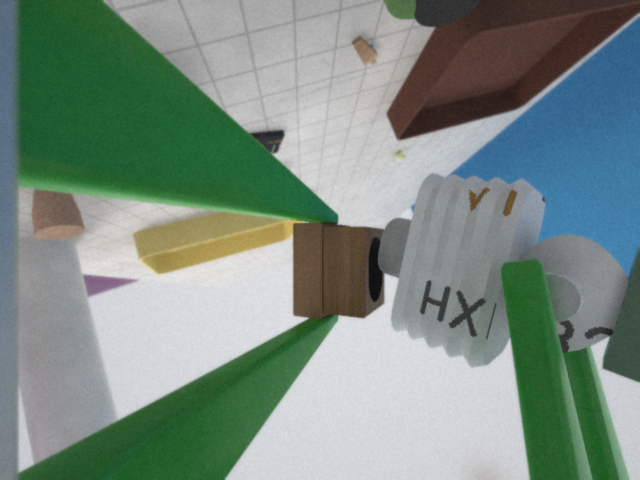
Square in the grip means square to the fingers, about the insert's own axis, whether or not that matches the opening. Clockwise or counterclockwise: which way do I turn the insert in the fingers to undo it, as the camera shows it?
counterclockwise
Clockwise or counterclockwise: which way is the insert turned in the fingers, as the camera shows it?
clockwise
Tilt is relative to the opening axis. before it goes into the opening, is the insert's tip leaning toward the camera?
no
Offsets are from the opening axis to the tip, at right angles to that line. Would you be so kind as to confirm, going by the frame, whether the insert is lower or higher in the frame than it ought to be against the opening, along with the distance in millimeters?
Higher, 8 mm
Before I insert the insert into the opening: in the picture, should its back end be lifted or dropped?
Lifted
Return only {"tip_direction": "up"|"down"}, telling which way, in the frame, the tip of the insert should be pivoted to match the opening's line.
{"tip_direction": "down"}
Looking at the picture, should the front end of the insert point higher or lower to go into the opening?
lower
